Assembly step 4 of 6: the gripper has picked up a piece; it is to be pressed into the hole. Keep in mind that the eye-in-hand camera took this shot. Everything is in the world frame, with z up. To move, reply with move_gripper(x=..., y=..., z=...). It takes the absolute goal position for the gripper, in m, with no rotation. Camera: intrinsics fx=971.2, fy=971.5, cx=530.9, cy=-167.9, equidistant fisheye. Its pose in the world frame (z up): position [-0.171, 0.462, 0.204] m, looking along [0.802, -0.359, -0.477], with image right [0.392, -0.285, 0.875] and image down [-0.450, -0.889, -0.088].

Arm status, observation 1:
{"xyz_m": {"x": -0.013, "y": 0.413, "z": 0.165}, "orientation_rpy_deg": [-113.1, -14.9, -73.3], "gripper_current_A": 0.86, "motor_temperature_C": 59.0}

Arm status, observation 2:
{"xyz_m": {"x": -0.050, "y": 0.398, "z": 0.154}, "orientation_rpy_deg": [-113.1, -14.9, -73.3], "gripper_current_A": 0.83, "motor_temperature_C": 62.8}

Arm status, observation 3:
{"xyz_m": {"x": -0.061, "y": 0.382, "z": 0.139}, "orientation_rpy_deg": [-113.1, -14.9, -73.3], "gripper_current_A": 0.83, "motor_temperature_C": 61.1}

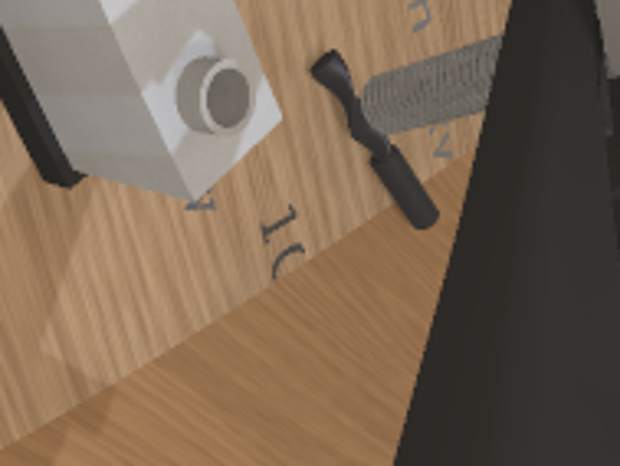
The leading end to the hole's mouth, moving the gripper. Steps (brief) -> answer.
Now at {"x": -0.061, "y": 0.382, "z": 0.139}
Move by {"x": -0.002, "y": -0.001, "z": -0.041}
x: -0.061 - 0.002 = -0.063
y: 0.382 - 0.001 = 0.381
z: 0.139 - 0.041 = 0.098
Final answer: move_gripper(x=-0.063, y=0.381, z=0.098)
